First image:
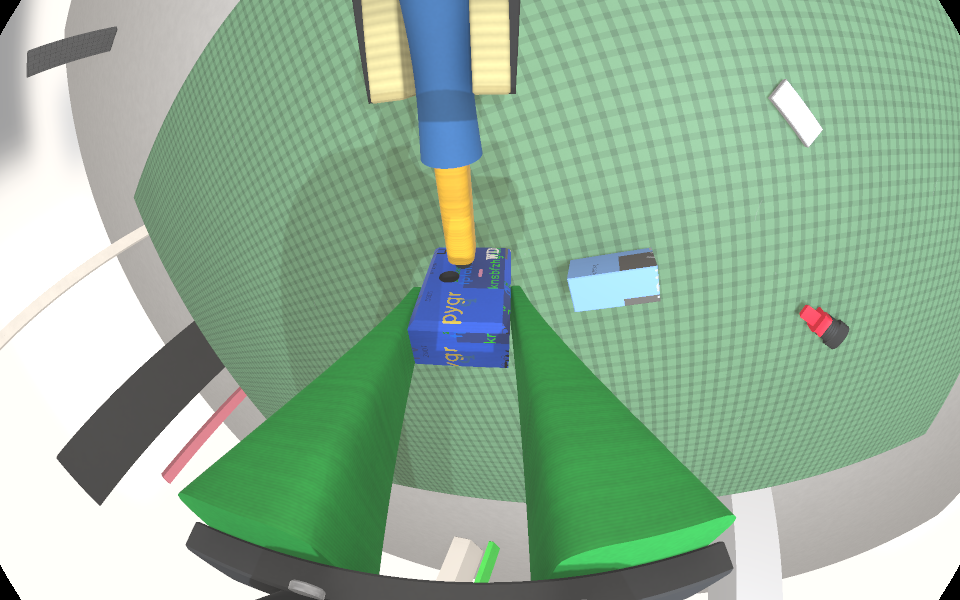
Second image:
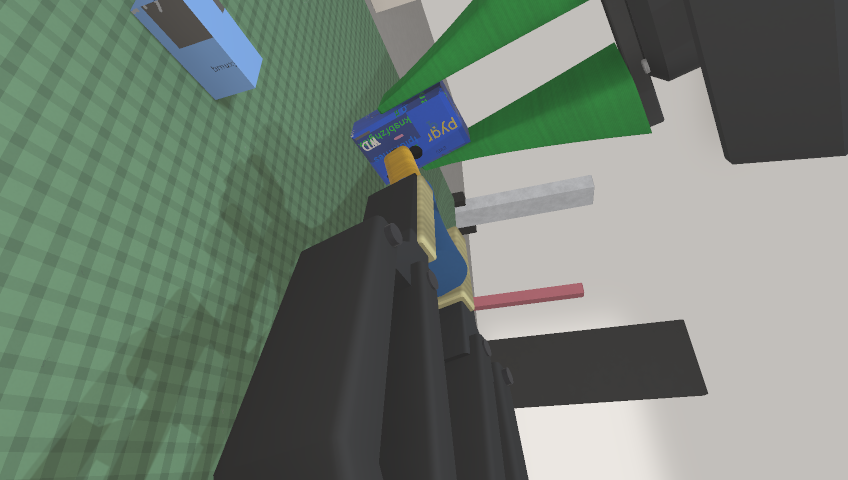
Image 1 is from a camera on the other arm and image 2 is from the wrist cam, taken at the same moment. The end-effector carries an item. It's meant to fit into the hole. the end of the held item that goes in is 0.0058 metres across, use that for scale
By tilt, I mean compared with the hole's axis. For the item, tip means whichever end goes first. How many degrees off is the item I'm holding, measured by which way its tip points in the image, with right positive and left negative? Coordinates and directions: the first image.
2°
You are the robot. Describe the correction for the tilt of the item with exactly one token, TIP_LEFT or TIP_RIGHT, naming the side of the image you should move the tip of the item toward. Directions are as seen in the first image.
TIP_LEFT
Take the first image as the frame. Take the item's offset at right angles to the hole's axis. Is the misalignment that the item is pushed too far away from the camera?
Yes
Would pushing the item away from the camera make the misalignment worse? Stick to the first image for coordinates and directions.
Yes
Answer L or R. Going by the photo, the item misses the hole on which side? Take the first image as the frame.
R
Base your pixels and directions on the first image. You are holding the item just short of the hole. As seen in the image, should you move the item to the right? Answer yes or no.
No
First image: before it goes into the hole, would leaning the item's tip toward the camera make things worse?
no
